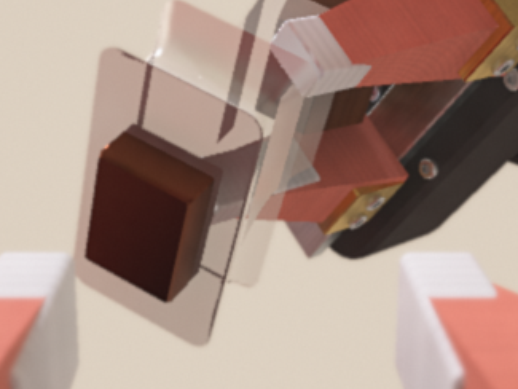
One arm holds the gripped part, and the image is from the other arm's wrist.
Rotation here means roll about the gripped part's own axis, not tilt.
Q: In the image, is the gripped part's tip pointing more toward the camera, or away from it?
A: Toward

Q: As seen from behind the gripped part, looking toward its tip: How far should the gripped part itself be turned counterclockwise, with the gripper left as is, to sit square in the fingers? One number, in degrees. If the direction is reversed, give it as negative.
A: 18
